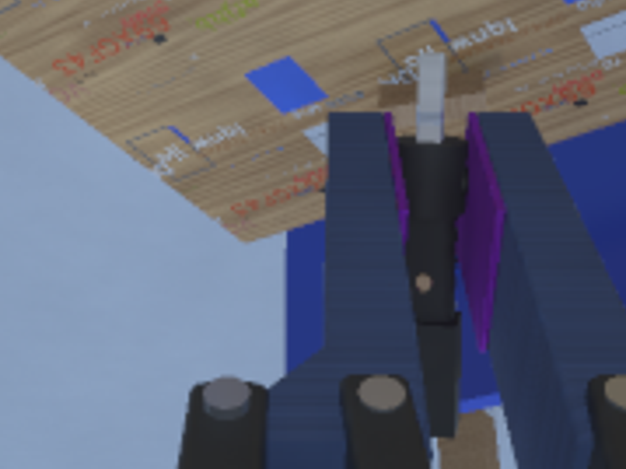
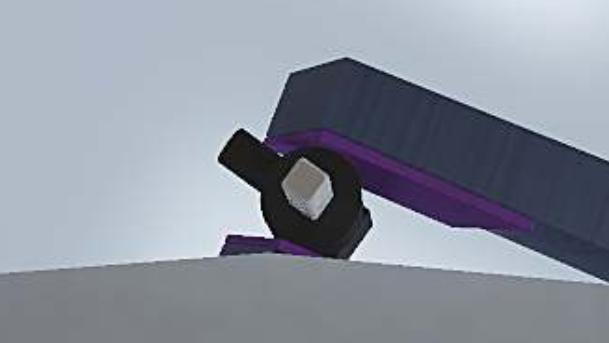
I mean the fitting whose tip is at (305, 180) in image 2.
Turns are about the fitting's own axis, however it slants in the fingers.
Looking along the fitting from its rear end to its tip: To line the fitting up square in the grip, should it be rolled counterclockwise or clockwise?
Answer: clockwise

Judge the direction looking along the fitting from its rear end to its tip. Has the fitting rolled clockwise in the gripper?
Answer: no
